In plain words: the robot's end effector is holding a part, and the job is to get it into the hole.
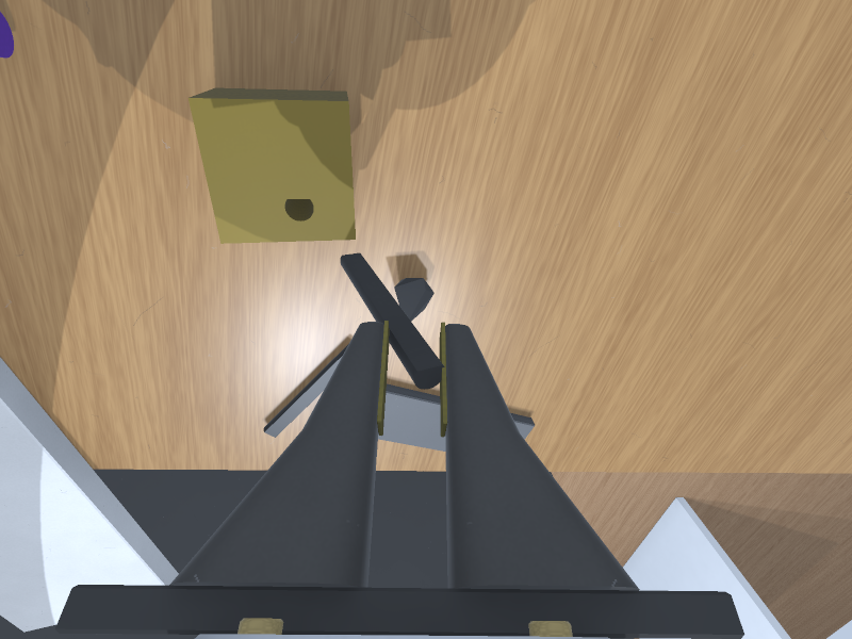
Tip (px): [351, 260]
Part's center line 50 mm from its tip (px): [410, 347]

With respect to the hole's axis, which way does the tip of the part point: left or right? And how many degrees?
Left, 14°

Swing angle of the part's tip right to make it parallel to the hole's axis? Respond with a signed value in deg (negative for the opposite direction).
14
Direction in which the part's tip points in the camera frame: [-0.40, -0.50, 0.76]
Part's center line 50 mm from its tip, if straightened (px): [357, 352]

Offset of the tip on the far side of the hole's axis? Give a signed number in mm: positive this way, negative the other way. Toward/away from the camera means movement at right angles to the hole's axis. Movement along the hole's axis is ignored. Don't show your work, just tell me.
14.4

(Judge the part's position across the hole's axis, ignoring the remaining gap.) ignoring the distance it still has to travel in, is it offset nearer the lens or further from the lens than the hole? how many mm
further from the lens, 14.4 mm
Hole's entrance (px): [299, 207]
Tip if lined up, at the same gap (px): [298, 210]
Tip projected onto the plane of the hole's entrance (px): [351, 257]

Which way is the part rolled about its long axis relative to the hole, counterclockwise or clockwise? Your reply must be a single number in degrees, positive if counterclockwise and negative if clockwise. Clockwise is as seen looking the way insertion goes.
0
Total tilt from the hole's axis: 14°
